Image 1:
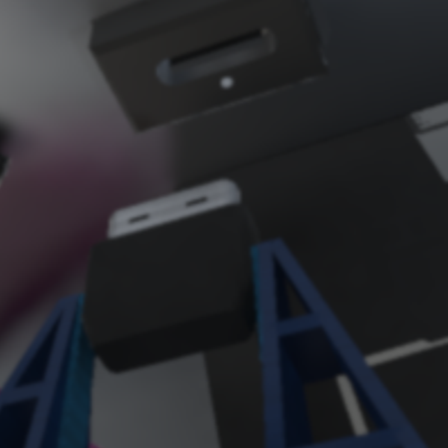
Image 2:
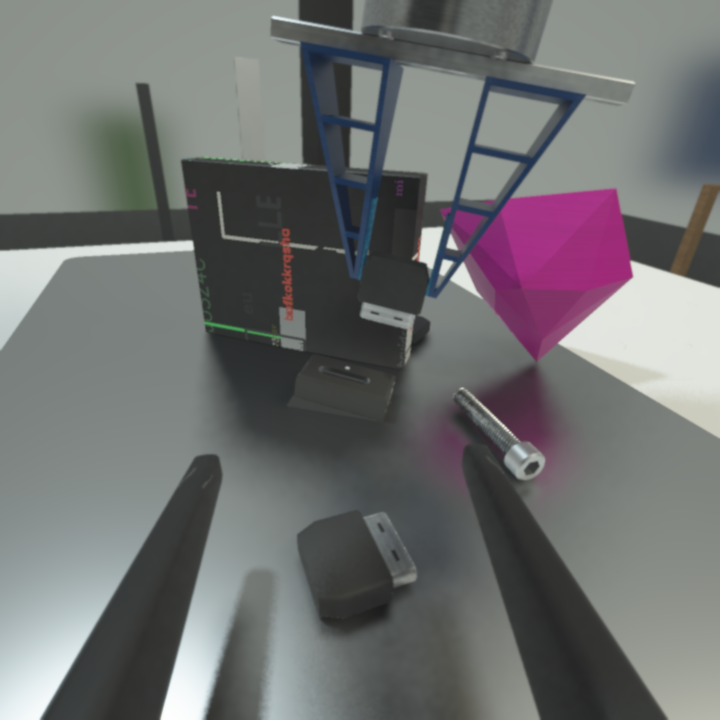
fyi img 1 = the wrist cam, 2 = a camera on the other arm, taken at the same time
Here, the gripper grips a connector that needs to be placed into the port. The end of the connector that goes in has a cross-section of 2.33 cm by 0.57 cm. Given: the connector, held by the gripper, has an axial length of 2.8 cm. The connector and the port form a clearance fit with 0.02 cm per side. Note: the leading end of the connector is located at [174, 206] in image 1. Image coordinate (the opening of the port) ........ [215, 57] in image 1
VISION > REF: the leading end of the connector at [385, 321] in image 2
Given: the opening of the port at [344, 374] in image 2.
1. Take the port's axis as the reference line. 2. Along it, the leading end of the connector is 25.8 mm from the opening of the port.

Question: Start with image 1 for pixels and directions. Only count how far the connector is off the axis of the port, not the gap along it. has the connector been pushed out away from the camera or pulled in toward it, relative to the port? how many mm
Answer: pushed out away from the camera, 14 mm

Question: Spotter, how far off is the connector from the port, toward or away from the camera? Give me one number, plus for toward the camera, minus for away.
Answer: -14 mm
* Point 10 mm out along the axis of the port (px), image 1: [217, 88]
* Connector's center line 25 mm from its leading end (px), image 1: [172, 326]
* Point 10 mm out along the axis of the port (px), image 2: [347, 355]
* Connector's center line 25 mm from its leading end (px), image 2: [397, 266]
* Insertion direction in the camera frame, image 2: [-0.17, 0.85, 0.50]
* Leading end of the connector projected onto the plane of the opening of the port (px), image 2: [374, 371]
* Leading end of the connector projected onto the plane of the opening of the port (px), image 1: [175, 116]
